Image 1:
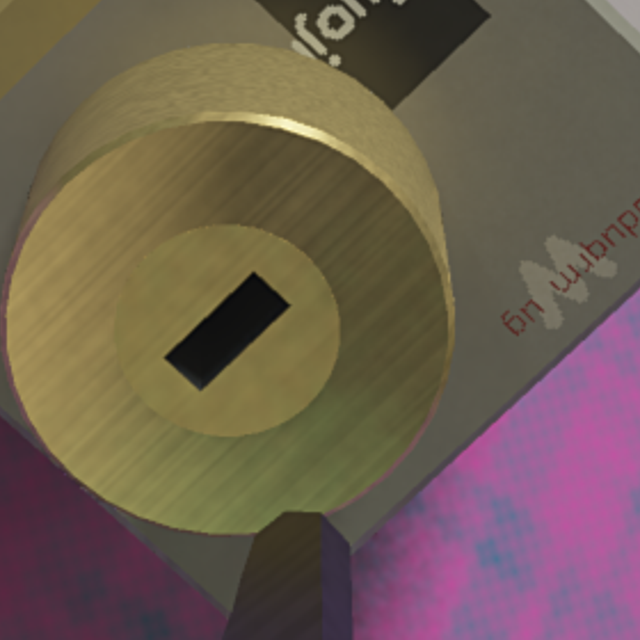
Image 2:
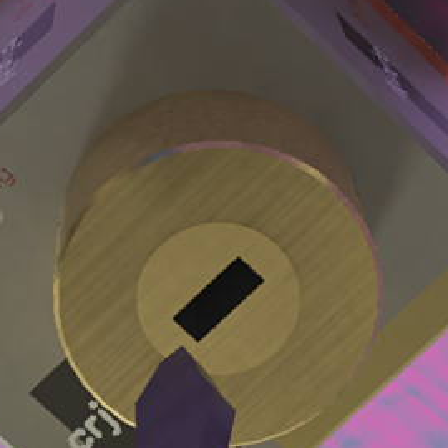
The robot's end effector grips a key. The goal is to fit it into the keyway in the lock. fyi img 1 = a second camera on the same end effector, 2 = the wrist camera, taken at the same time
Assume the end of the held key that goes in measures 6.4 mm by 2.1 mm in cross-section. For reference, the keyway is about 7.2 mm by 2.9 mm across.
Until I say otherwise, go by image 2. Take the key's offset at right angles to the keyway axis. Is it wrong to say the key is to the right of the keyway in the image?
Yes

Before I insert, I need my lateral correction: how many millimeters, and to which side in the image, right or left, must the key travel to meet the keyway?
3.0 mm, right

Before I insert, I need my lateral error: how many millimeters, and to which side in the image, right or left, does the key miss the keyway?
3.0 mm, left

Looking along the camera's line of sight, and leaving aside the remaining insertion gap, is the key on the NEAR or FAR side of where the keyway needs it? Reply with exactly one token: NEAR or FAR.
NEAR

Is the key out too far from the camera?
No

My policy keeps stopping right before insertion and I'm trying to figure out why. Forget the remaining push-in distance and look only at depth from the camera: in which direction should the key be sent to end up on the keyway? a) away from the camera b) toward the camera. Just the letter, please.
a

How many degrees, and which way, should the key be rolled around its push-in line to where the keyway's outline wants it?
5° counterclockwise.
